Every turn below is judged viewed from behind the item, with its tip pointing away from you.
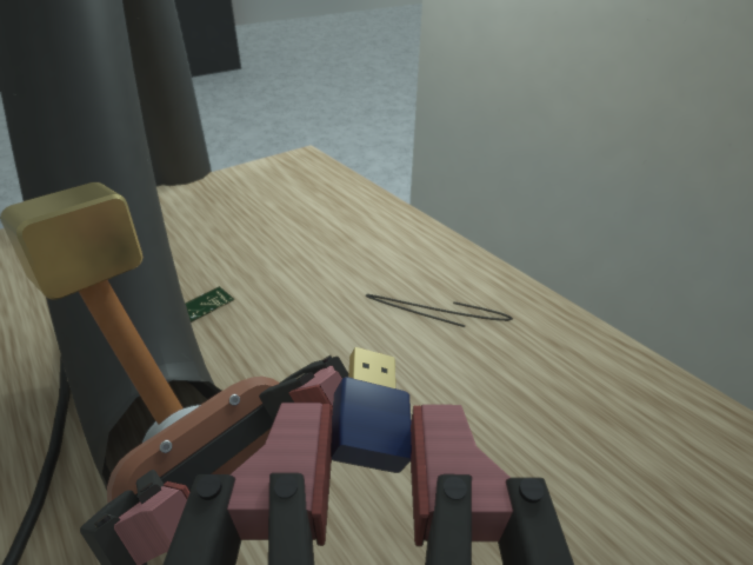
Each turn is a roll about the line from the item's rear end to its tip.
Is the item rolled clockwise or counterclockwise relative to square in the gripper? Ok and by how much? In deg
21° clockwise
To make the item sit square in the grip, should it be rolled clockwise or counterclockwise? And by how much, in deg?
21° counterclockwise
